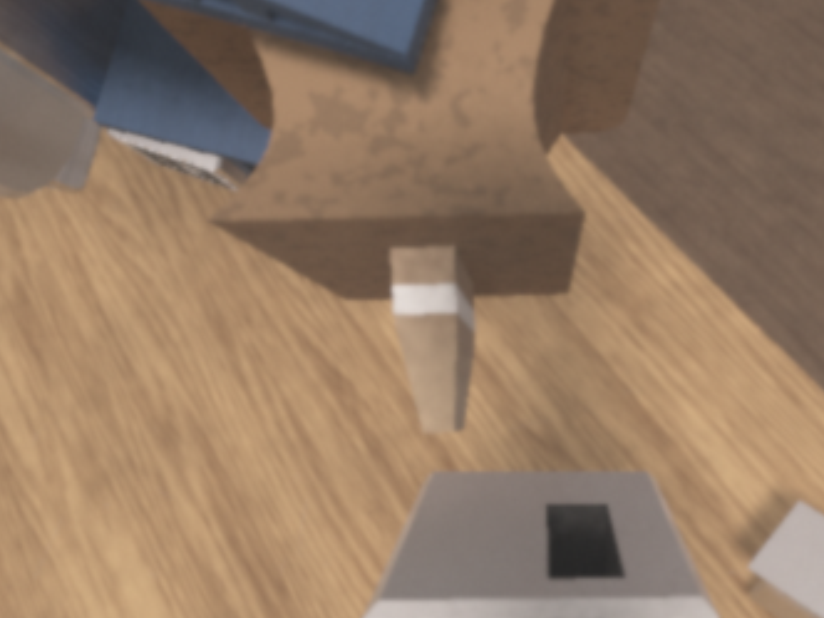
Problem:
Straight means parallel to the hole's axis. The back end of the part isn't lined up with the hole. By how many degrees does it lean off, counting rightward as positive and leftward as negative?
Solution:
-2°

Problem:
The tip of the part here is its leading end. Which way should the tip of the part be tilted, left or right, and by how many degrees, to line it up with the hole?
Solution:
Left, 2 degrees

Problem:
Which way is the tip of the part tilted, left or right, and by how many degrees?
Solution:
Right, 2 degrees

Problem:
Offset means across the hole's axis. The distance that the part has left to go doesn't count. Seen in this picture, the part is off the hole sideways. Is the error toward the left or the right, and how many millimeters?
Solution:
Toward the left, 17 mm

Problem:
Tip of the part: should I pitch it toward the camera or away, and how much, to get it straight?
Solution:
Away, 11°

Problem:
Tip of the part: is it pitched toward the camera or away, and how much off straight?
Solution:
Toward, 11°
